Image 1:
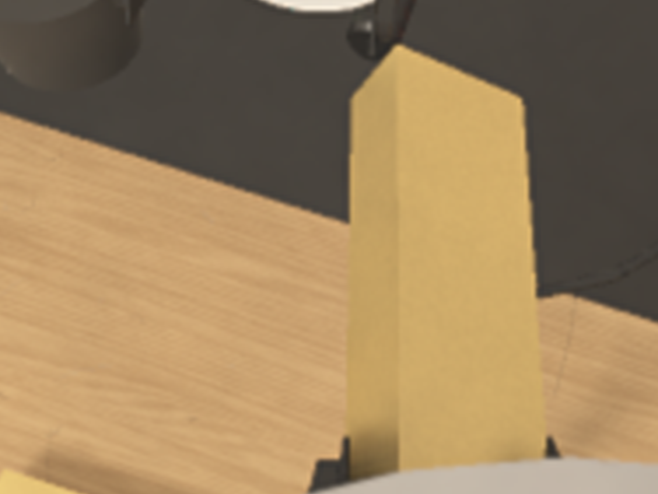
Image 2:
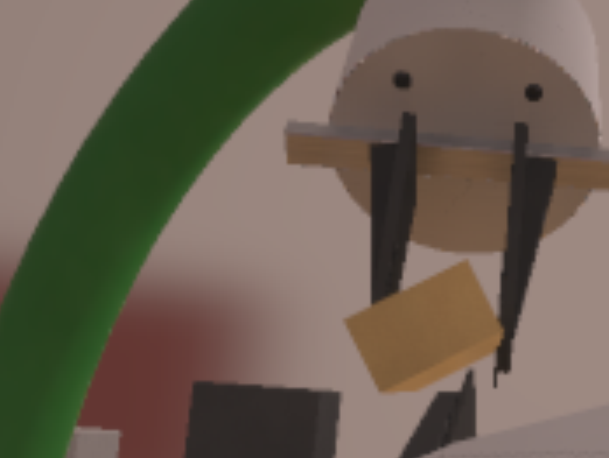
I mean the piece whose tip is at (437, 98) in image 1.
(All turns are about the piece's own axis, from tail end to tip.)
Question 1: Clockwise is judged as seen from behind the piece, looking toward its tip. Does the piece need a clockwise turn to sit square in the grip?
no
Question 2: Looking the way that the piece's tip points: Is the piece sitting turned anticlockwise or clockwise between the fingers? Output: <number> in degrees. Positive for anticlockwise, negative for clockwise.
-31
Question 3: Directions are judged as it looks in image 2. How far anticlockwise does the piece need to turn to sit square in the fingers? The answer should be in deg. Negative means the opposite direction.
-31
